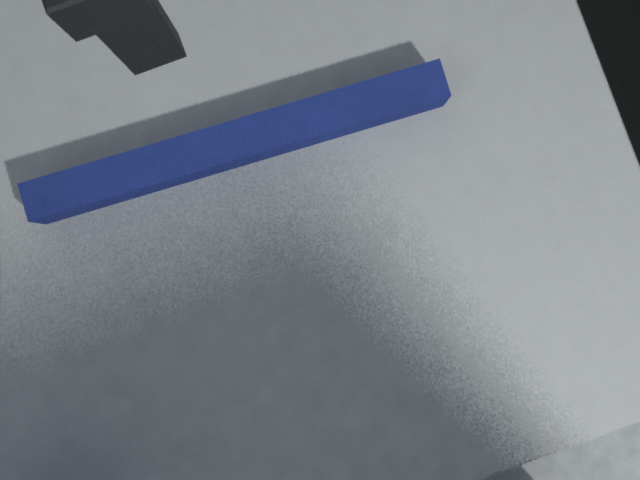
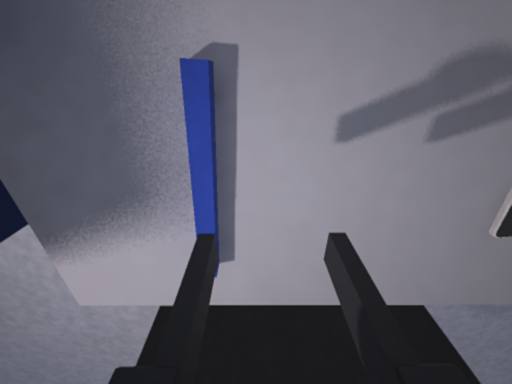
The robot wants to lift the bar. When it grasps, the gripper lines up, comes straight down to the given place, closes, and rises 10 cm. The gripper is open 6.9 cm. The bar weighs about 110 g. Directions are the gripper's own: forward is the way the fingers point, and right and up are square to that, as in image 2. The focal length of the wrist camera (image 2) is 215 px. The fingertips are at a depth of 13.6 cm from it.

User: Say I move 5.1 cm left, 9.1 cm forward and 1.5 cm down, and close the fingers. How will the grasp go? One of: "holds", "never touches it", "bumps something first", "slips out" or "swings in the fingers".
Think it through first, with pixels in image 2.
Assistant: Open fingertips: (182, 195) and (249, 195)
Their height above the table: 1.8 cm
Way in: clear.
The fingers overlap it by 0.5 cm from their tips.
Width at the pads: 2.1 cm
Once gripped, the pads press on it head-on.
Weight: about 110 g
Center of mass: (205, 191), 0.2 cm horizontally from the middle of where it's gripped
The pads can hold that.
Answer: holds
